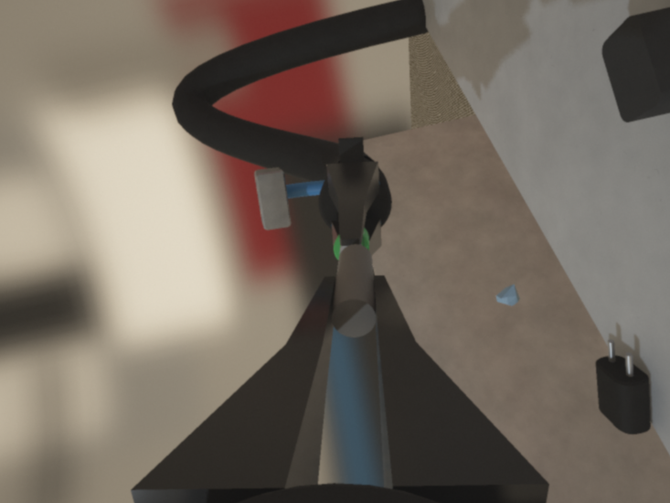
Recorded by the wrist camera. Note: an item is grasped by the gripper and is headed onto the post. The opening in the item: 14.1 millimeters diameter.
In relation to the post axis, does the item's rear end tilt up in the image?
no
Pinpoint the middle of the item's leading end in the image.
(355, 259)
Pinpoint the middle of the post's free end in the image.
(349, 256)
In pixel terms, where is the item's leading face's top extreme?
(355, 244)
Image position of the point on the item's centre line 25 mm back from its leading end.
(354, 282)
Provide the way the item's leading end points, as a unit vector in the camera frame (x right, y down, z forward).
[0.00, -0.38, 0.93]
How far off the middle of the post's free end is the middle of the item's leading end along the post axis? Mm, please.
Unclear when looking along the axis: roughly 4 to 27 mm. A look from the side would settle it.
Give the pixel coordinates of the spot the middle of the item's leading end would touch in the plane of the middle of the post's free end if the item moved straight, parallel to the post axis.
(356, 256)
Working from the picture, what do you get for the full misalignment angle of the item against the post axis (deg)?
14
